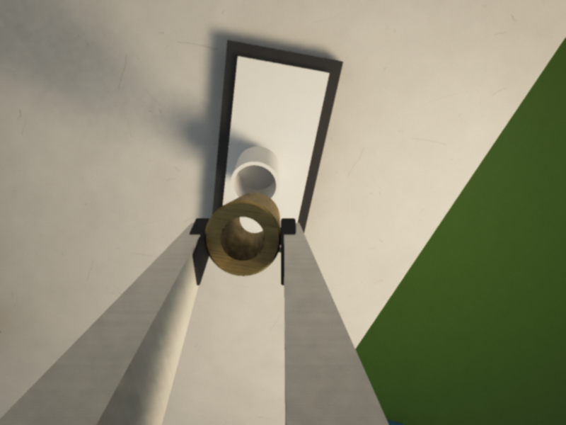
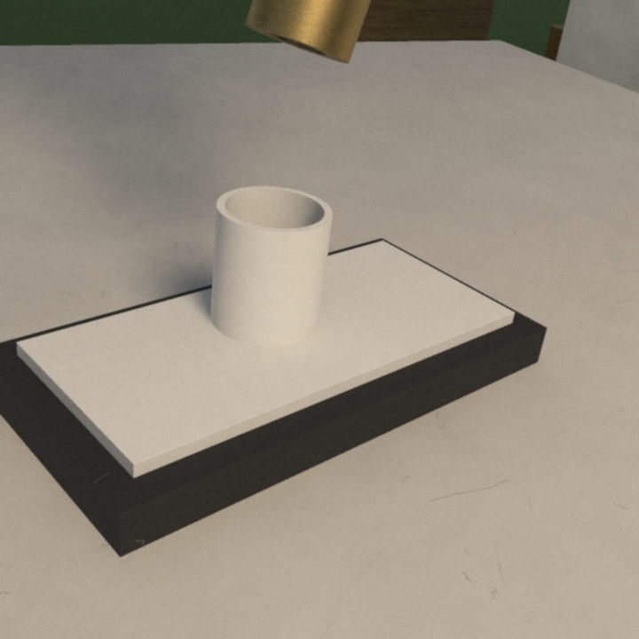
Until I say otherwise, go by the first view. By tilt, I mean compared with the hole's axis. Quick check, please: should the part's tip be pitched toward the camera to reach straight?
Yes
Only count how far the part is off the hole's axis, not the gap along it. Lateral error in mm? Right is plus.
3 mm
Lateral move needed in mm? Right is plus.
-3 mm
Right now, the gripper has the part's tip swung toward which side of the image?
Right
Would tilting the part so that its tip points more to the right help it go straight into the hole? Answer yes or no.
no
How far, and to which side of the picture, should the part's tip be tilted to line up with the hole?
3° to the left
